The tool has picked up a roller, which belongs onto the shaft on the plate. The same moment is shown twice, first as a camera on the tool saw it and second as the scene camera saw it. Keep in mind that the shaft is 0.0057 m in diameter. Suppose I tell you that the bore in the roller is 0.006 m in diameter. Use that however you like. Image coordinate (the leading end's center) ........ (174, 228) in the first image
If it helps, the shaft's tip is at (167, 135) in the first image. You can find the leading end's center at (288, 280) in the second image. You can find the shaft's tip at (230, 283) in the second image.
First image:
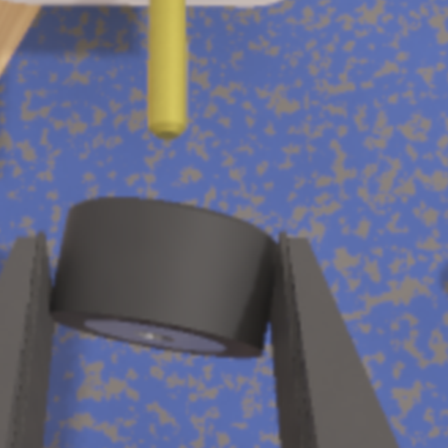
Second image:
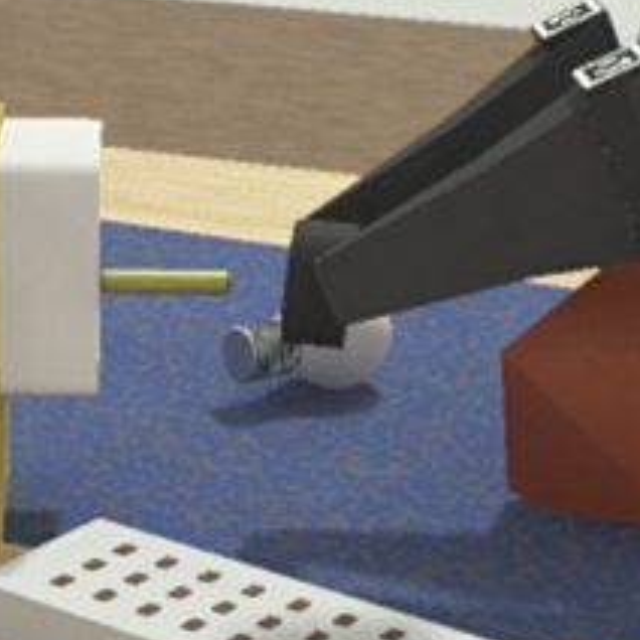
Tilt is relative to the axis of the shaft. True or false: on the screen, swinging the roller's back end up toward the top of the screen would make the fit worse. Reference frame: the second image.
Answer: False
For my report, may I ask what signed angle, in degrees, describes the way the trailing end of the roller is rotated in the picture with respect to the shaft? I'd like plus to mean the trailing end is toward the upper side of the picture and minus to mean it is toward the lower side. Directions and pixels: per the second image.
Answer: -6°
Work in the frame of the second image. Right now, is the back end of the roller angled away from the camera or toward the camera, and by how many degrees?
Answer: Toward the camera, 8 degrees
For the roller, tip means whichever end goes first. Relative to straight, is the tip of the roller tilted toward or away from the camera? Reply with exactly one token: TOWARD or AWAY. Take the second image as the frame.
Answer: AWAY
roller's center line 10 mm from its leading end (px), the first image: (161, 296)
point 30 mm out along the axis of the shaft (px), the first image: (166, 338)
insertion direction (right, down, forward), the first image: [0.01, -0.97, 0.25]
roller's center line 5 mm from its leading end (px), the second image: (308, 282)
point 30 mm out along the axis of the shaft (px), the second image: (351, 285)
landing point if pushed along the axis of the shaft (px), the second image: (230, 279)
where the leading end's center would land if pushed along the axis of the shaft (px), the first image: (174, 134)
